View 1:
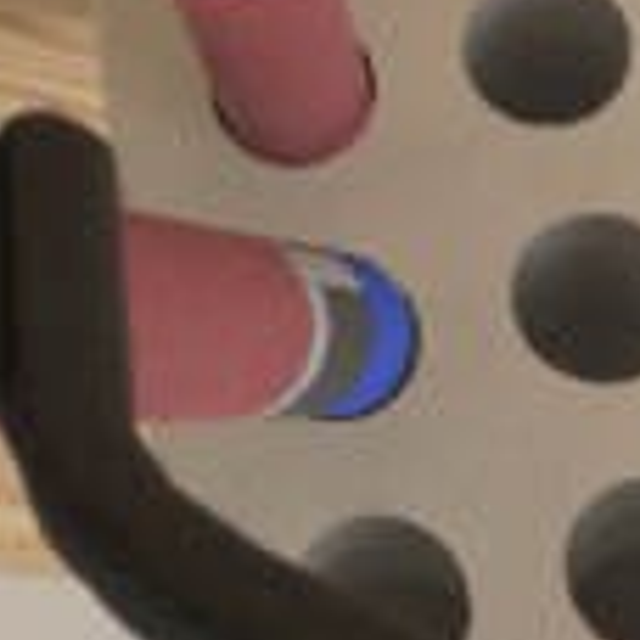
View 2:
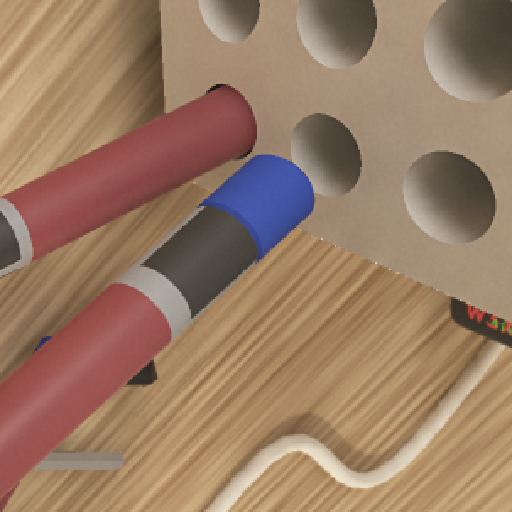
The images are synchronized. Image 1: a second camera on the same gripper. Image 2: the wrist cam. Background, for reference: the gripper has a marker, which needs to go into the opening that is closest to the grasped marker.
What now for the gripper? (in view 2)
Swing the marker's tail end 13.7° toward the top of the picture, pivoting on its leading end. Shift the marker 1.0 mm toward the top of the picture and 1.8 mm to the far side. Then guide it straight in.
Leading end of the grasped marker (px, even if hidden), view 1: [332, 332]
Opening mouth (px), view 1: [334, 335]
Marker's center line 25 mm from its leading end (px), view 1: [254, 326]
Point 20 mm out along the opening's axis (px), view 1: [312, 283]
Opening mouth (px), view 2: [324, 156]
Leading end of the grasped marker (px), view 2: [281, 184]
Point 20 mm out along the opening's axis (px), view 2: [226, 206]
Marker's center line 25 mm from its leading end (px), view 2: [177, 279]
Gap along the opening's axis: 10.7 mm
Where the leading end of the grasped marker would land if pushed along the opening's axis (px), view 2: [334, 157]
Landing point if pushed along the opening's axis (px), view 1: [343, 358]
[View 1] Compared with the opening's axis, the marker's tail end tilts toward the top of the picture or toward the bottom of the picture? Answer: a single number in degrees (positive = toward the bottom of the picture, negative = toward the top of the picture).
10.2
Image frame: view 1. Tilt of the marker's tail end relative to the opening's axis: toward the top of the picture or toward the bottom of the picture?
Down
